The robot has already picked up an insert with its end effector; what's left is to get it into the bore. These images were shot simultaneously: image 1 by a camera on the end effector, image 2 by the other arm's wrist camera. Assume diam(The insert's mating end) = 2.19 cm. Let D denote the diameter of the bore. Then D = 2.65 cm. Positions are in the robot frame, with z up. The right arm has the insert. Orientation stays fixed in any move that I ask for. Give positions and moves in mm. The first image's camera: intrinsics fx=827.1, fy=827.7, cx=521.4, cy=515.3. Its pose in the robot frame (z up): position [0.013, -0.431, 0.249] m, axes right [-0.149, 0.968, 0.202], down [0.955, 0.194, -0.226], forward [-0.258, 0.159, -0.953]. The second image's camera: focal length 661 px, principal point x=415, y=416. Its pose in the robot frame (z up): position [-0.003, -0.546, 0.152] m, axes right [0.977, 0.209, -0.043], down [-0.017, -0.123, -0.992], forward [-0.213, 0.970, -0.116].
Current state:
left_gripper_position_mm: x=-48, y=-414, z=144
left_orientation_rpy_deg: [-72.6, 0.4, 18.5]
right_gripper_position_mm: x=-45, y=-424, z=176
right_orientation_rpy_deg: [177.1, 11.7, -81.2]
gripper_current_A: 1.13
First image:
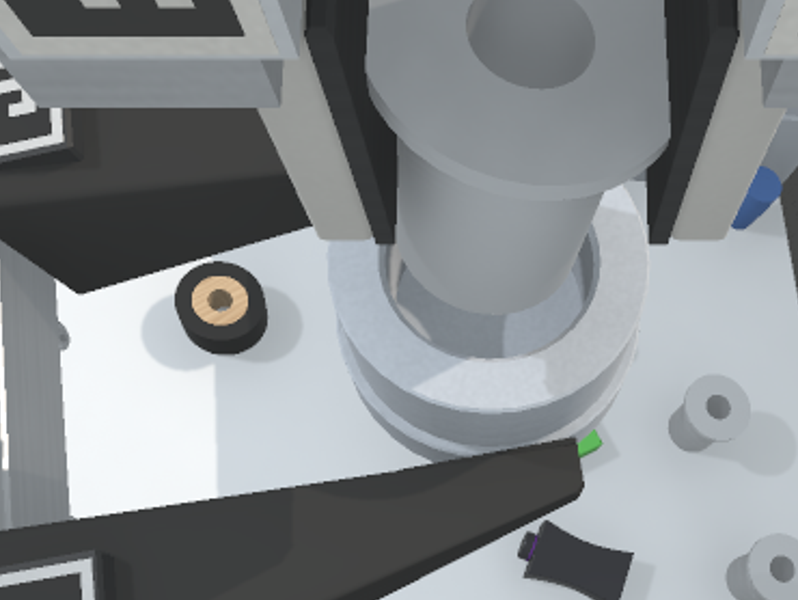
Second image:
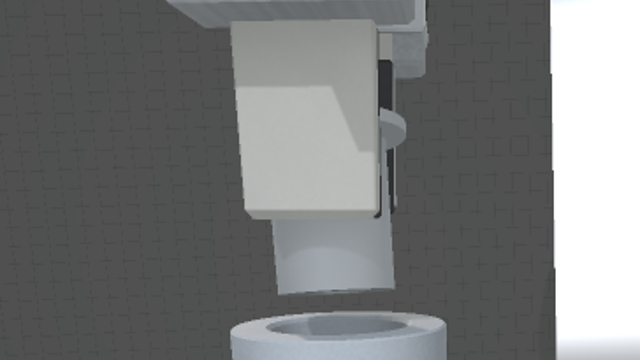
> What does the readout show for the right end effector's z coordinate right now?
176 mm

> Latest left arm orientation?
[-72.6, 0.4, 18.5]

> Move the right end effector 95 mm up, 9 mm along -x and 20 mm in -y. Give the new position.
x=-54, y=-444, z=271

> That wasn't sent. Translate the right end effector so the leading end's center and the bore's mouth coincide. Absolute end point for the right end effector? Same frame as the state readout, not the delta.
x=-45, y=-423, z=170
